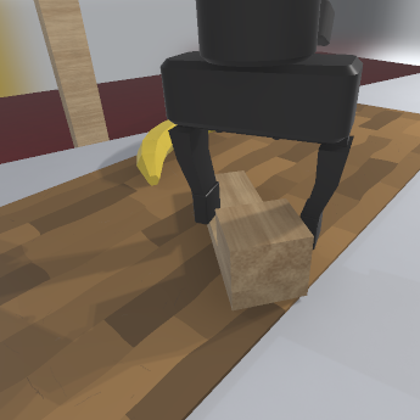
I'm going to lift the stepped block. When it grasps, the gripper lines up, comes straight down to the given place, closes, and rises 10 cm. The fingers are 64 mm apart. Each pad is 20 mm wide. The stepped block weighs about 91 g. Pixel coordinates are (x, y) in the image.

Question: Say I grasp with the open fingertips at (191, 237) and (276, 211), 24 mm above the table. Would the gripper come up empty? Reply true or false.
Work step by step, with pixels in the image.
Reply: Way in: clear.
The fingers overlap it by 21 mm from their tips.
They meet a corner or a slope.
That's too steep for friction to hold.
Answer: true
